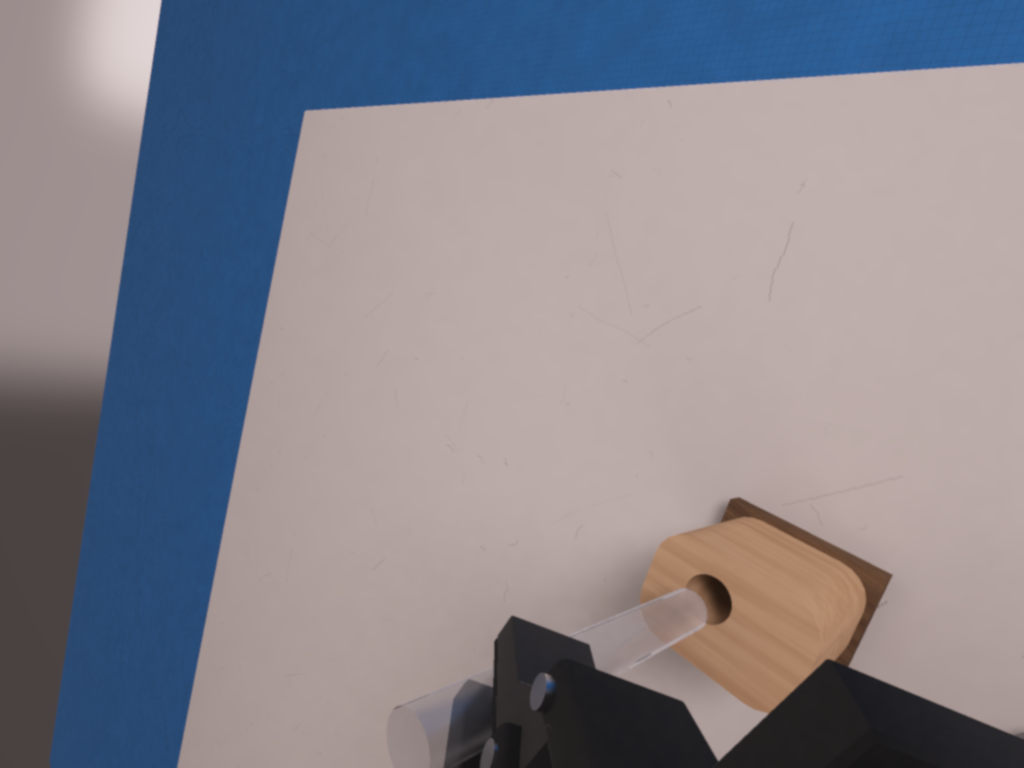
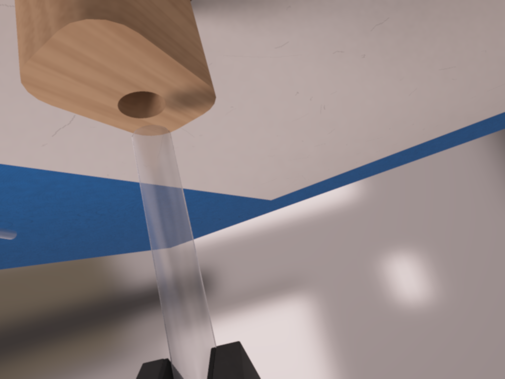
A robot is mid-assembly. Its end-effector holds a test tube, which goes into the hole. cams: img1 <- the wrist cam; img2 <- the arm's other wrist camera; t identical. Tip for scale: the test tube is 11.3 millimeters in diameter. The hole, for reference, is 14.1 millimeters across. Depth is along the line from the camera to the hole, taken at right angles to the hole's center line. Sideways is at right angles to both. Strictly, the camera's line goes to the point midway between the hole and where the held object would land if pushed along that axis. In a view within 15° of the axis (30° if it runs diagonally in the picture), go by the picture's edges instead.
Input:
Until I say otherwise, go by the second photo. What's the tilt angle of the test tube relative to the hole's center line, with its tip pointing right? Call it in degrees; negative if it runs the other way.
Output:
0
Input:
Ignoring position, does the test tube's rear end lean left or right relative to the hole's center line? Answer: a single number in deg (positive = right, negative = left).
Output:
0
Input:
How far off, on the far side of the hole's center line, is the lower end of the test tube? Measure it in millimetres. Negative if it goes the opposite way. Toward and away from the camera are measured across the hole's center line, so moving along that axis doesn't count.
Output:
-0.3
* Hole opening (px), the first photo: (707, 599)
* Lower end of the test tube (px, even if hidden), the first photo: (689, 608)
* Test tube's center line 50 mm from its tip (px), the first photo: (581, 661)
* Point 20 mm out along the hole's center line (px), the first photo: (674, 615)
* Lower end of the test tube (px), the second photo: (151, 133)
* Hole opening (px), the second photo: (142, 105)
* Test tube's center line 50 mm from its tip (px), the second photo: (184, 305)
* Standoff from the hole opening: 10.2 mm
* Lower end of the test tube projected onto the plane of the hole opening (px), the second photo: (145, 104)
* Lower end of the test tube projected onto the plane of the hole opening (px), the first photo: (705, 601)
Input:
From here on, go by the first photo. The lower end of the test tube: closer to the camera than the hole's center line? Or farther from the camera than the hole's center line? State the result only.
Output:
Farther
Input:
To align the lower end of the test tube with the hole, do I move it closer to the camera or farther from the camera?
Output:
Closer
